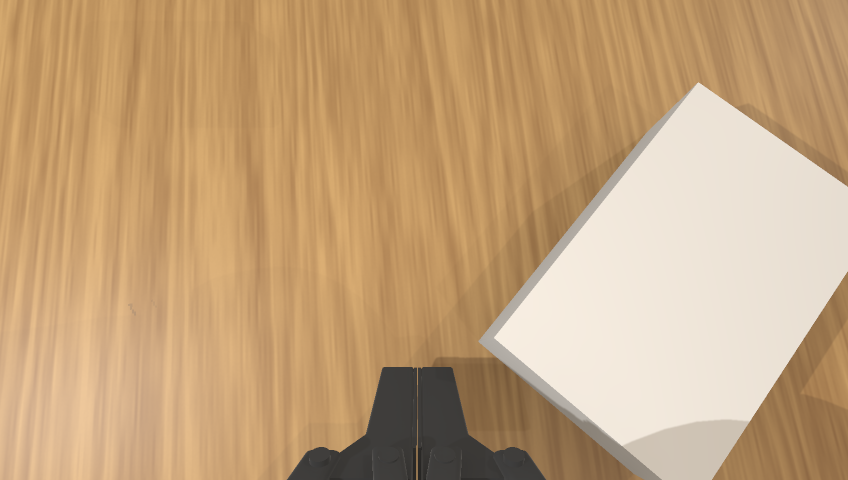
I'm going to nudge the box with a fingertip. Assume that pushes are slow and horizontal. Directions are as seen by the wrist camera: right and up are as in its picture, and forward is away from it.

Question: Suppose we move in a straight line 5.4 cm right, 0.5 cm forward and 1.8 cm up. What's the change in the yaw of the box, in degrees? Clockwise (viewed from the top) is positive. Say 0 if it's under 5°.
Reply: 0
